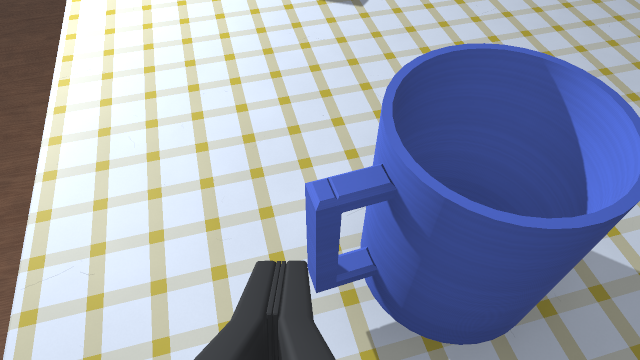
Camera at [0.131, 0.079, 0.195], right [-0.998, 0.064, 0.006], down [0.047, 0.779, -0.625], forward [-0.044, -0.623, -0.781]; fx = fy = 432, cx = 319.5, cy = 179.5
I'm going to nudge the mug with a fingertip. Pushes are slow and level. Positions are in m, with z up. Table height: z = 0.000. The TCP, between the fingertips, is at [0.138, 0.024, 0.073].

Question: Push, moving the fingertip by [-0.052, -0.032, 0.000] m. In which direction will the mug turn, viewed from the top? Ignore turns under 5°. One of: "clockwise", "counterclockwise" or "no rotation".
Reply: no rotation

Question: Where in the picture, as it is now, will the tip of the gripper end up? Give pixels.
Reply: [429, 198]

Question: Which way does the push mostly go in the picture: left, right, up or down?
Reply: right

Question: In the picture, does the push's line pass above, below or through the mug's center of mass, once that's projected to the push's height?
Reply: Through it
